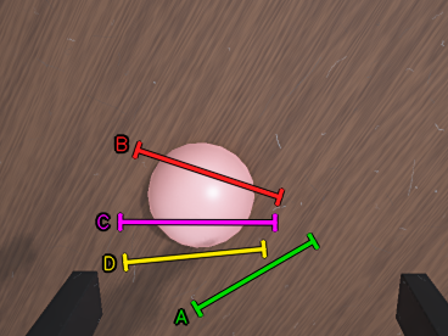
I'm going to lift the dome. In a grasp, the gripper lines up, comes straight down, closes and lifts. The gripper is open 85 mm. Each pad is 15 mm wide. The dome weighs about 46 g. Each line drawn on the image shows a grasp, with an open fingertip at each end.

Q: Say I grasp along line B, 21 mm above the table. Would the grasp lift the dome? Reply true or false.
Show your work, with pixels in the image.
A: Open fingertips: (137, 149) and (279, 197)
Way in: clear.
The fingers overlap it by 8 mm from their tips.
They meet a corner or a slope.
That's too steep for friction to hold.
Answer: false
